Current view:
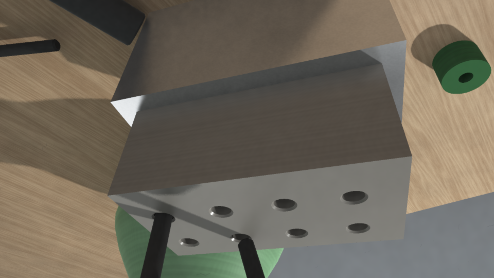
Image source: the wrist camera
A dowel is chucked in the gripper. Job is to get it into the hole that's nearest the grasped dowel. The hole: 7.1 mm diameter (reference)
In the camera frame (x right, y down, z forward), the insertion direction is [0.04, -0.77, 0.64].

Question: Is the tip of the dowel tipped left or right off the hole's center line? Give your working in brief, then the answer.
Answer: Tip at (245, 241)
10 mm back along its center line: (252, 264)
If it were straight, that would be at (243, 267)
The difference has a component of 8.1 px right
At about 2.67 px/mm, that's 8.1 / 2.67 = 3.0 mm
Its tail end leans asin(3.0 / 10) = 17° that way, so its tip points left
Answer: Left

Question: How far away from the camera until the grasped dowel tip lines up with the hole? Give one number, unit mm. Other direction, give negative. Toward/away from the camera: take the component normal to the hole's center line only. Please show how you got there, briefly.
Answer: Tip at (245, 241), hole at (240, 238)
Gap along the axis ≈ 0.9 mm
Pushed straight in, it lands at (245, 239)
Its miss has a component of 1.0 px away from the camera
Scale that way ≈ 1.04 px/mm
Offset = 1.0 / 1.04 = 1.0 mm
Answer: -1.0

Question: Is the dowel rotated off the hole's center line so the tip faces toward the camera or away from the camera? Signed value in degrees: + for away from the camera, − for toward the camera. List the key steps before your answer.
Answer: Tip at (245, 241)
10 mm back along its center line: (252, 264)
If it were straight, that would be at (243, 267)
The difference has a component of 1.5 px toward the camera
At about 0.94 px/mm, that's 1.5 / 0.94 = 1.6 mm
Its tail end leans asin(1.6 / 10) = 9° that way, so its tip points away from the camera
Answer: 9
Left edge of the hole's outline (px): (231, 237)
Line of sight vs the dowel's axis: 59°
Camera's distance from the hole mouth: 14.0 cm
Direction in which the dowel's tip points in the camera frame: [-0.27, -0.64, 0.72]
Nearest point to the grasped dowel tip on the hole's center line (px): (240, 240)
